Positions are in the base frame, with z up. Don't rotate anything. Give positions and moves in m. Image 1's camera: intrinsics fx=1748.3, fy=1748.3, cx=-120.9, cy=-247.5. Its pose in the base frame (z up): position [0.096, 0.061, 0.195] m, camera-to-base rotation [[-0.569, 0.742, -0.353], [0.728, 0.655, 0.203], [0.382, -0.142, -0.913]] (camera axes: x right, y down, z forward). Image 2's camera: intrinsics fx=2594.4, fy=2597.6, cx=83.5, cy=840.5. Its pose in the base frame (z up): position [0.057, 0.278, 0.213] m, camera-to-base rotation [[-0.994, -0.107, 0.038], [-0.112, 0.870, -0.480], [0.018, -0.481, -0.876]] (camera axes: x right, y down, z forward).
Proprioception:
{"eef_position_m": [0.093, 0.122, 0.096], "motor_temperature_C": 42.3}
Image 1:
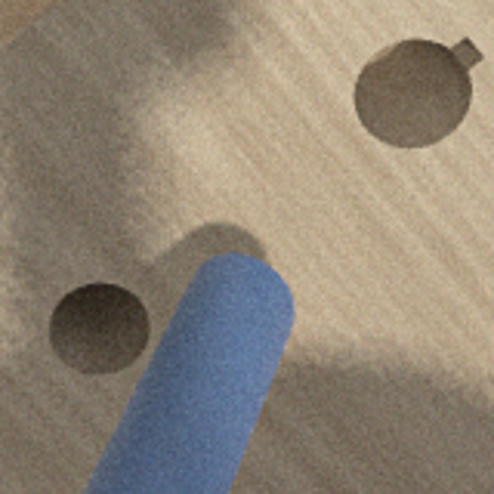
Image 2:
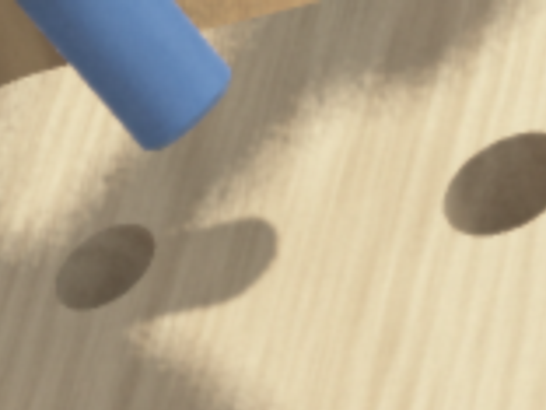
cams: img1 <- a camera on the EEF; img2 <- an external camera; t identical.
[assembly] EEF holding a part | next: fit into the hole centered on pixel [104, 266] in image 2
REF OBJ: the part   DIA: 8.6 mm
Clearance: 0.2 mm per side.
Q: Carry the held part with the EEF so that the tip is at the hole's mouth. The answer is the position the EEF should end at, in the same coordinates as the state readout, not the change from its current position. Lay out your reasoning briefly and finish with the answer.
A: Now at [0.093, 0.122, 0.096]
Move by [0.006, 0.000, -0.017]
x: 0.093 + 0.006 = 0.099
y: 0.122 + 0.000 = 0.122
z: 0.096 - 0.017 = 0.079
Answer: [0.099, 0.122, 0.079]
